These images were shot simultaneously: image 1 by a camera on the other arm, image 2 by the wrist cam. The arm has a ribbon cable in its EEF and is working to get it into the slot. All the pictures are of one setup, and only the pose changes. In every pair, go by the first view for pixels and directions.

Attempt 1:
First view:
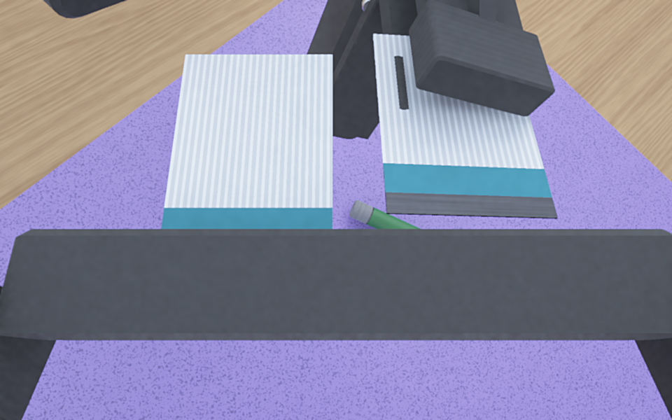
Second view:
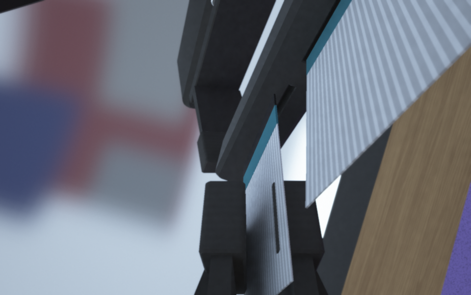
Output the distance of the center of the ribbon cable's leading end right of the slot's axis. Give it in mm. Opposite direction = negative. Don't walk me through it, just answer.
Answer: 1.3
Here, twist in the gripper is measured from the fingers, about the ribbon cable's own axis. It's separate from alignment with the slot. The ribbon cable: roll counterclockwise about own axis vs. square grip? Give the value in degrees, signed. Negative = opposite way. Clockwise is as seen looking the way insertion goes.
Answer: -15
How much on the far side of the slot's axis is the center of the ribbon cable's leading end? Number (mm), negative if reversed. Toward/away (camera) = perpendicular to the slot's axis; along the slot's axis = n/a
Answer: -2.4
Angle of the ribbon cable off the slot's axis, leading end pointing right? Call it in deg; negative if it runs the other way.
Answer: 3
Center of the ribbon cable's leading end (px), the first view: (473, 215)
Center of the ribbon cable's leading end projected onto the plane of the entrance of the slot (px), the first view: (475, 236)
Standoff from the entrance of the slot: 3.6 mm

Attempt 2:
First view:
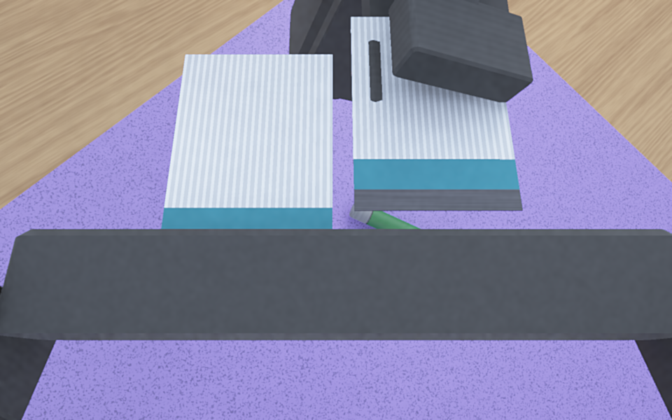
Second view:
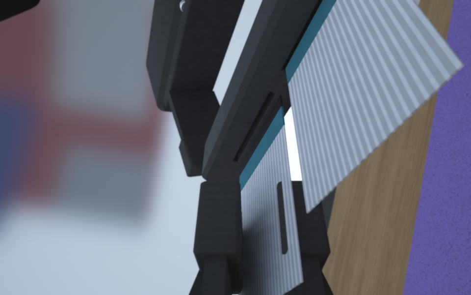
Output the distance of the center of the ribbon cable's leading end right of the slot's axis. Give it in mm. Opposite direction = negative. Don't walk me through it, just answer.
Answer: -4.5
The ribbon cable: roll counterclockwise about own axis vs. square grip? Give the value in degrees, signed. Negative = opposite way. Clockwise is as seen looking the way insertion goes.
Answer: -21
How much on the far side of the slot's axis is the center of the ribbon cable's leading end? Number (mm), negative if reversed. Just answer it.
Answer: -1.3
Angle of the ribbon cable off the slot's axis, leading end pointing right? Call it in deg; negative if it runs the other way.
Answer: 0
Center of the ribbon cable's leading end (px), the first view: (438, 210)
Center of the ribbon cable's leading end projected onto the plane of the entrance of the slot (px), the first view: (440, 240)
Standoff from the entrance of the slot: 5.5 mm

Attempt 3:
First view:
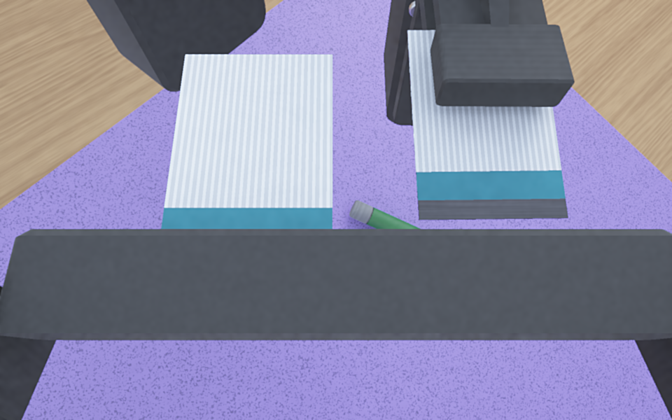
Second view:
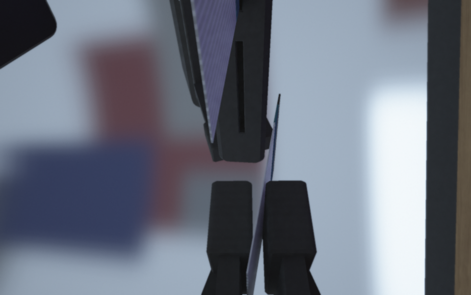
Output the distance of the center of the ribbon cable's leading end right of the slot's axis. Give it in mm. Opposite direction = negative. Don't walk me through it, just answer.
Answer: 4.9
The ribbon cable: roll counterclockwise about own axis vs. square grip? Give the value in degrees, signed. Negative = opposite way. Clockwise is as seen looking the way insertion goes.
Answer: 0
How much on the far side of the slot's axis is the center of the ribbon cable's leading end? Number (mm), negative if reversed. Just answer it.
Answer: 12.3
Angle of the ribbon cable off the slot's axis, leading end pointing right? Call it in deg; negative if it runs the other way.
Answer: -1
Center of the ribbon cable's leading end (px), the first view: (493, 219)
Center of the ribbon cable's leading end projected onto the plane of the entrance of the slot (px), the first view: (498, 255)
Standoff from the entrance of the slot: 7.3 mm

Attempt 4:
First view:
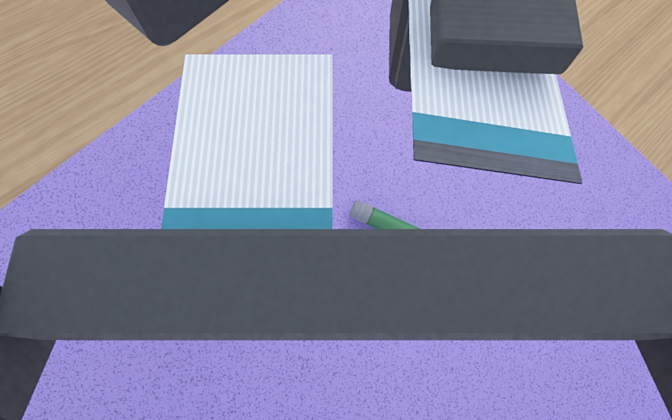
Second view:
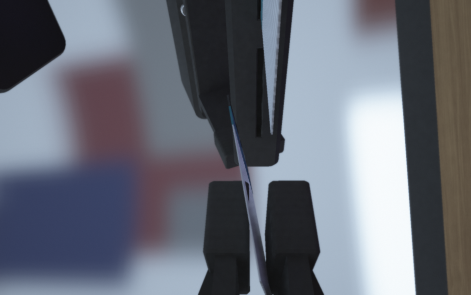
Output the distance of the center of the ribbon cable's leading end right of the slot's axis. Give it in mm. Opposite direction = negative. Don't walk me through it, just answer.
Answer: 6.4
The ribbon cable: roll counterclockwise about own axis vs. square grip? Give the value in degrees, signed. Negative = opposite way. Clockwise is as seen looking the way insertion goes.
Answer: 8
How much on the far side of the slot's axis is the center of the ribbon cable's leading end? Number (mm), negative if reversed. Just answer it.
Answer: -4.1
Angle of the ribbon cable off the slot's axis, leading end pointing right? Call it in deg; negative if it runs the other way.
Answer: 0
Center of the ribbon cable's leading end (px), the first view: (499, 172)
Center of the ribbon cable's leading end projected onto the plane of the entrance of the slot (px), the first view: (507, 230)
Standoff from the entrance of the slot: 10.2 mm

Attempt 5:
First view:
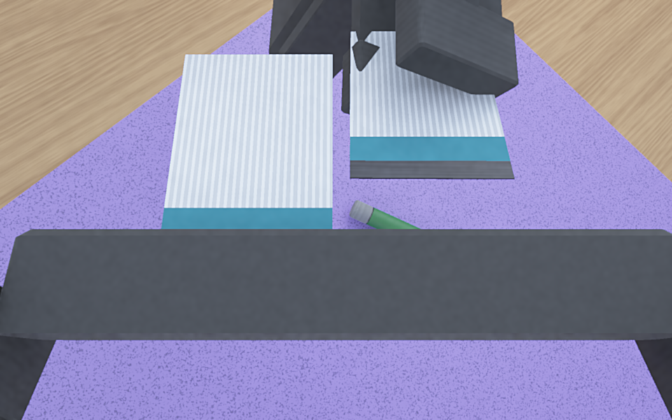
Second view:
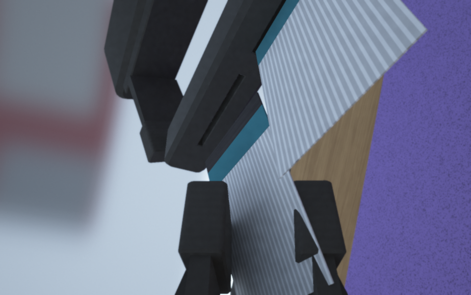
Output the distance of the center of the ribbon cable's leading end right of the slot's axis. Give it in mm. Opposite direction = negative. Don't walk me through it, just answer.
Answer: -5.3
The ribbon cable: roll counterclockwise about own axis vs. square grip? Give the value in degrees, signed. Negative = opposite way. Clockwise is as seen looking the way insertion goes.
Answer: -32
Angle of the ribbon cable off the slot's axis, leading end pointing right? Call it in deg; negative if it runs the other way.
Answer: 2
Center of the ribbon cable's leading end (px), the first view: (431, 178)
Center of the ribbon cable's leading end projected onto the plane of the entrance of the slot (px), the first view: (436, 241)
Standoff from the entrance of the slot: 11.7 mm

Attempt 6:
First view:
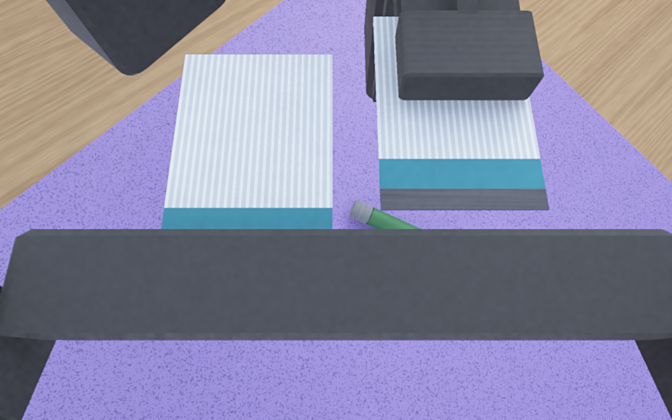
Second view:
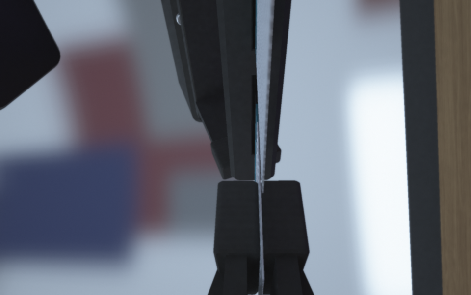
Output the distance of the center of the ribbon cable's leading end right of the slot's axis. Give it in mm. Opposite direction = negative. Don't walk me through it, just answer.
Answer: 0.0
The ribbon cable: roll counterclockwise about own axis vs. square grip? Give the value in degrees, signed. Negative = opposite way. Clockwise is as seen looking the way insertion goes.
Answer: 0
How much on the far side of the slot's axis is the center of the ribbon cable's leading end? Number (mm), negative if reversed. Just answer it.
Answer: 0.0
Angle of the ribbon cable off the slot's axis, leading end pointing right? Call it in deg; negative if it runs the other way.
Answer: 0
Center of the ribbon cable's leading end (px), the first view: (464, 210)
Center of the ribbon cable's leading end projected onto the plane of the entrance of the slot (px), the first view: (468, 240)
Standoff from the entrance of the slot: 5.6 mm
